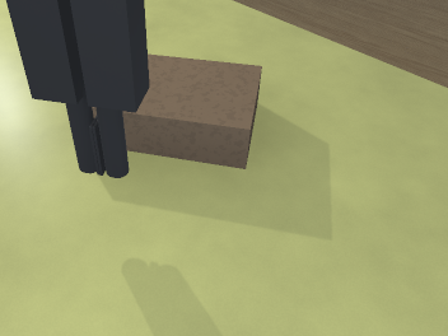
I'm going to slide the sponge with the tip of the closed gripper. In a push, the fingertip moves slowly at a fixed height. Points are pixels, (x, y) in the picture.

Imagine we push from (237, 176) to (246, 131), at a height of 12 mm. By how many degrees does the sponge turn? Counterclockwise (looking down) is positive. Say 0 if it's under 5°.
17
